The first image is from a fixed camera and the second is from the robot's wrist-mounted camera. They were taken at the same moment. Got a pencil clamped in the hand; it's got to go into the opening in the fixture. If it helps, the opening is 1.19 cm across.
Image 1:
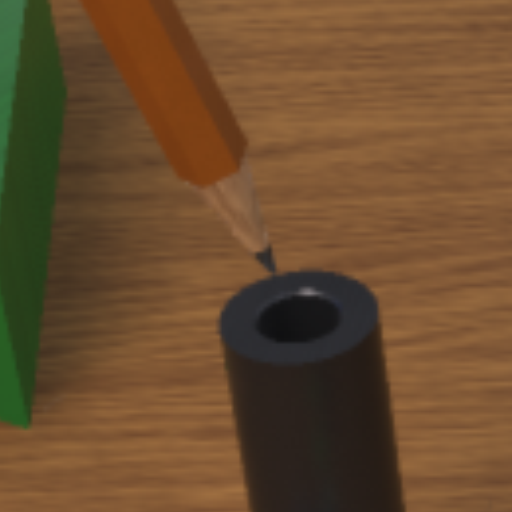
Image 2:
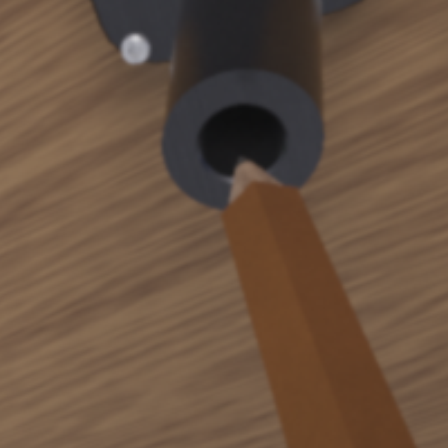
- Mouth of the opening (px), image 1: x=298, y=316
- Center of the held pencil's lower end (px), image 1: x=273, y=272
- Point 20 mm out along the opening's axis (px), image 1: x=280, y=196
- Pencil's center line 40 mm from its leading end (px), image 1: x=158, y=59
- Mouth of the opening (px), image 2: x=241, y=144
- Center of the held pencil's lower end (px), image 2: x=241, y=160
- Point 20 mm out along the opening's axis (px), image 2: x=237, y=232
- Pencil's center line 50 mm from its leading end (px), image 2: x=303, y=329
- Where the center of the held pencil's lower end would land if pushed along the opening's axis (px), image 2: x=243, y=118
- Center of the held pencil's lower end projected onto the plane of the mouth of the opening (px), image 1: x=282, y=332
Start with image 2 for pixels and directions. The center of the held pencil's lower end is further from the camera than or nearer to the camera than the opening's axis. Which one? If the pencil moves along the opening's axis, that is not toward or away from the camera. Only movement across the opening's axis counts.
Nearer
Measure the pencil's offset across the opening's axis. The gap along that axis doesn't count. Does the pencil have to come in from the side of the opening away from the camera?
No
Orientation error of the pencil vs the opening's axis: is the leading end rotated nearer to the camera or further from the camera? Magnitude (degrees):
Further, 15.1 degrees
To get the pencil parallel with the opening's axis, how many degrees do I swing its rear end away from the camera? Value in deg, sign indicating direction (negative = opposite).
15.1
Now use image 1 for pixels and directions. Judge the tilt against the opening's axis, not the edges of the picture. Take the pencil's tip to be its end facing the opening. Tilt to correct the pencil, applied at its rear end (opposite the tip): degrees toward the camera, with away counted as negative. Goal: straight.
-7.6°
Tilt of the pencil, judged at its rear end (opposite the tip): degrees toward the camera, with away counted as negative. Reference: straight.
7.6°
